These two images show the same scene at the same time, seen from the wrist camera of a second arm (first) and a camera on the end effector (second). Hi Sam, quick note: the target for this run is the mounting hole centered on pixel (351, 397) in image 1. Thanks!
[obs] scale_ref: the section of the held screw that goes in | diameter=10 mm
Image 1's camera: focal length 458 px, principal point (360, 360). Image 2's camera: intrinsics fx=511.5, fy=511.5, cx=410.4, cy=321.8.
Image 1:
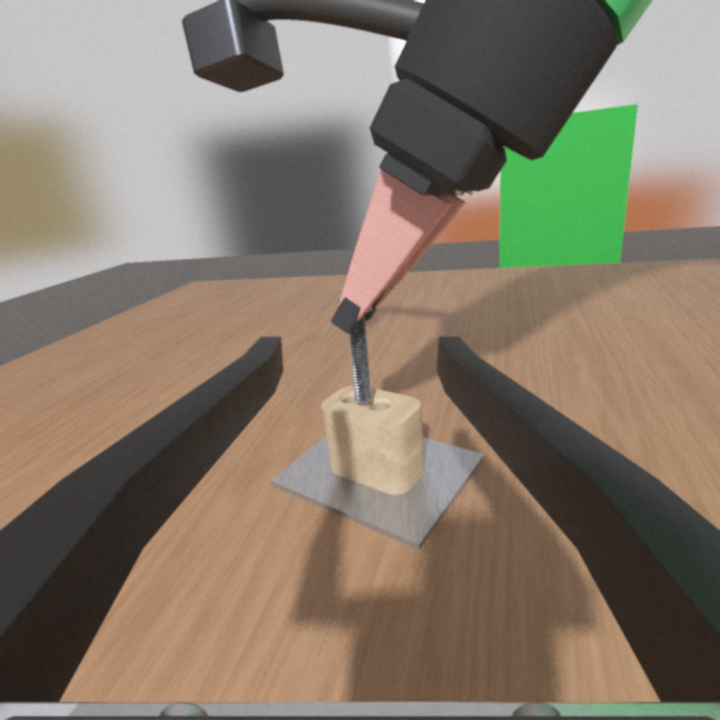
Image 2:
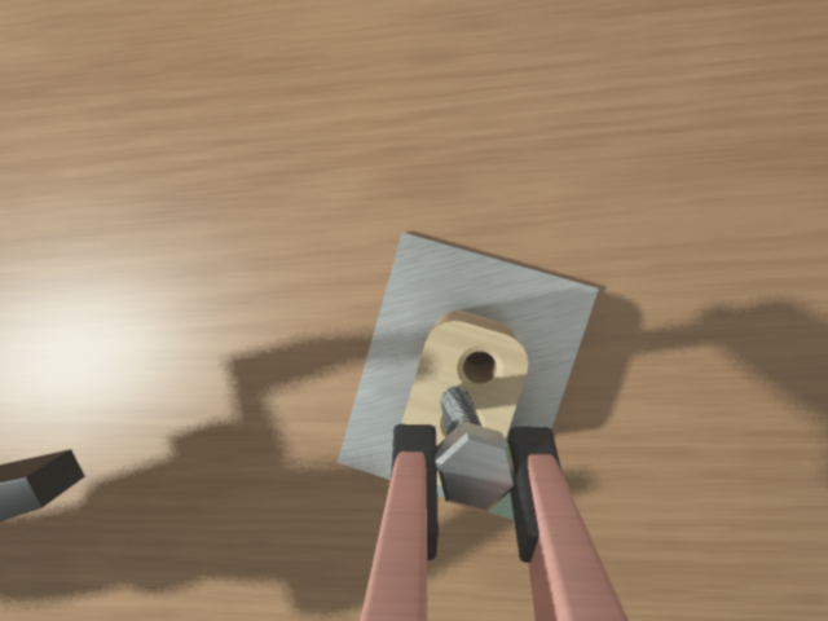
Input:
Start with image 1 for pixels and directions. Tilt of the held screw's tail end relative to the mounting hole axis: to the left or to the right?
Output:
right

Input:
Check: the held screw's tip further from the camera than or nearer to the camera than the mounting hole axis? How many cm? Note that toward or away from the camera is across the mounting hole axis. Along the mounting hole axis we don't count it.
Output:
1.12 cm nearer

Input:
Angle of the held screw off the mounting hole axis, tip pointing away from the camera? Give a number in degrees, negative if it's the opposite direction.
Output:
-5

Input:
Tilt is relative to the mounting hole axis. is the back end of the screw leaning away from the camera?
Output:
yes
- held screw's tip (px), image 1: (363, 400)
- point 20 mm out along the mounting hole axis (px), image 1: (347, 367)
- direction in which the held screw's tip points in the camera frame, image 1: [0.08, 0.95, 0.31]
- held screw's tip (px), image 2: (455, 400)
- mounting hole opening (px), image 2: (480, 368)
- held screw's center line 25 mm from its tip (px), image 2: (462, 423)
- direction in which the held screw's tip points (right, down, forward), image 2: [0.01, -0.10, 0.99]
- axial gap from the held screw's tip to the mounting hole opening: 0.29 cm
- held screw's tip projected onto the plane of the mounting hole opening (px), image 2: (455, 398)
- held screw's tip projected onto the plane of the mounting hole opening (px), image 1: (363, 405)

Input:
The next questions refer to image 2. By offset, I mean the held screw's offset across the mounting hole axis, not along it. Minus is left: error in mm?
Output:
-7.8 mm

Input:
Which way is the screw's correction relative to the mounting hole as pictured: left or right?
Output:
Right
